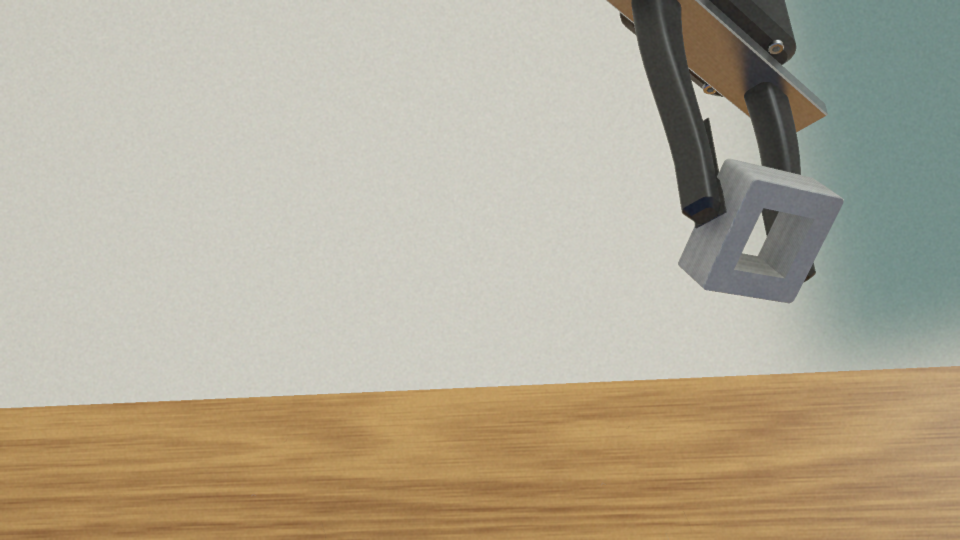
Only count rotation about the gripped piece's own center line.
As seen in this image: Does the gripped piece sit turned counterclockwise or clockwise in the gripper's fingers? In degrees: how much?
18.2° counterclockwise

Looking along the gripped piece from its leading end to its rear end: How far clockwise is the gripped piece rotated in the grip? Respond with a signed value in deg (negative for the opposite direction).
-18.2

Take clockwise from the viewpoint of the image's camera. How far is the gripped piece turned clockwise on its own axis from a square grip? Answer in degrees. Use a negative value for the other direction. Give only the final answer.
-18.2
